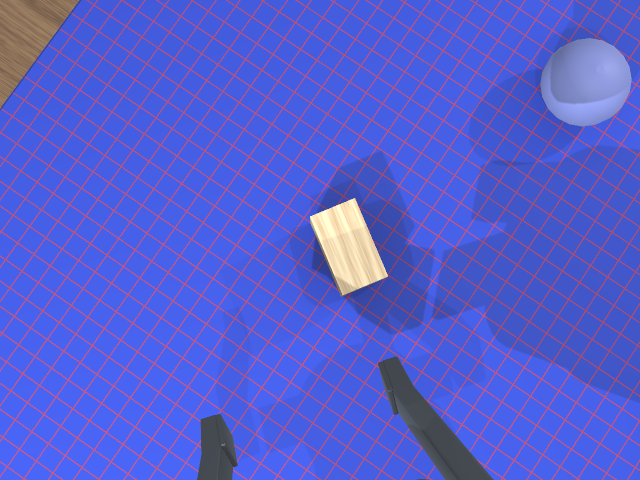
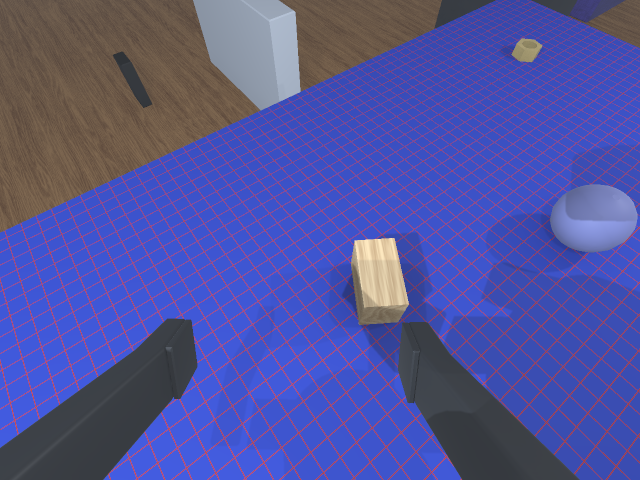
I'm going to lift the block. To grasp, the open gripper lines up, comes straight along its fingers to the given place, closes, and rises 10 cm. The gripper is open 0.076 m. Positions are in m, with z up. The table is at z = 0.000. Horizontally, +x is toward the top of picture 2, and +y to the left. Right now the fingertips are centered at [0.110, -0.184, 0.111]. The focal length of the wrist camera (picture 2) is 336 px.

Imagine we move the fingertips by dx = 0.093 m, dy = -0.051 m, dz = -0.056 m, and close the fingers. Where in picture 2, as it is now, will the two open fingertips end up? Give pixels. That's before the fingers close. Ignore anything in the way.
[327, 220] and [443, 222]

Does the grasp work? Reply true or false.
false

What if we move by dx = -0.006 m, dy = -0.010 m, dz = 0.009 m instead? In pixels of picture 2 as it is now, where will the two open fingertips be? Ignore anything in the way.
[213, 354] and [437, 358]

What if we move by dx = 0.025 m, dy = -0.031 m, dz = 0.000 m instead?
[282, 282] and [468, 284]

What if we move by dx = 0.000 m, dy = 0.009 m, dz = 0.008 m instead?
[162, 337] and [377, 340]

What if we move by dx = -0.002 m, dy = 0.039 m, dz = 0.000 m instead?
[88, 348] and [293, 351]
